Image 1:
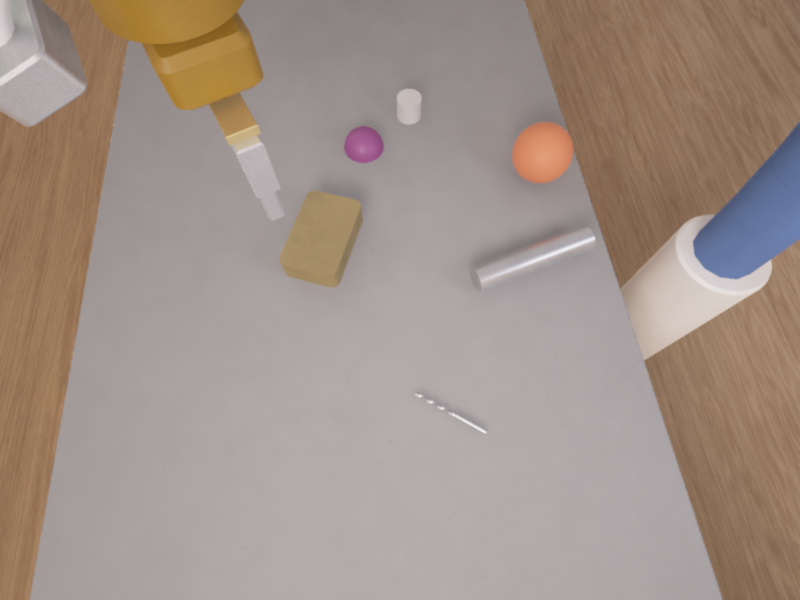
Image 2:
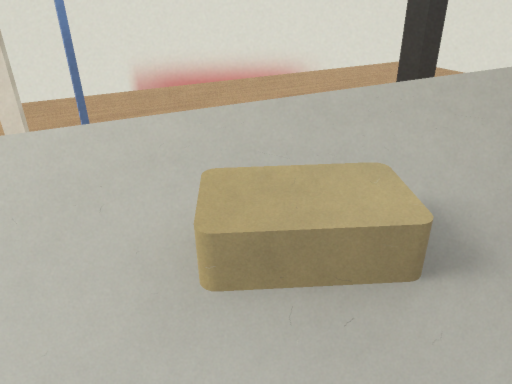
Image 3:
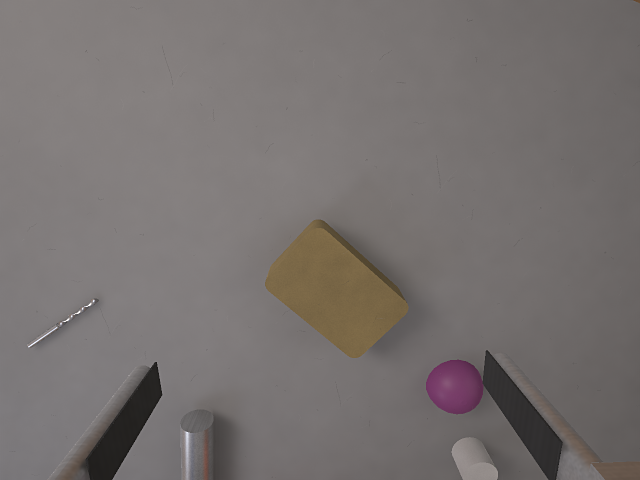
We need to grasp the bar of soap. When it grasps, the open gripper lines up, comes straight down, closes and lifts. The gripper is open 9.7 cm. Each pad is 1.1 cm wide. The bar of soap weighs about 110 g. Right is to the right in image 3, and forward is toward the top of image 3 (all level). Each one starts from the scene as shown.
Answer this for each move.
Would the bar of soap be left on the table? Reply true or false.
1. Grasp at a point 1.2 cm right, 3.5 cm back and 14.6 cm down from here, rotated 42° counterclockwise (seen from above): false
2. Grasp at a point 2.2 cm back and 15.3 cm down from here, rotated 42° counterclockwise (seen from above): false
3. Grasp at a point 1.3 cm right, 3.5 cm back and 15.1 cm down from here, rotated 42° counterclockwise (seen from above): false
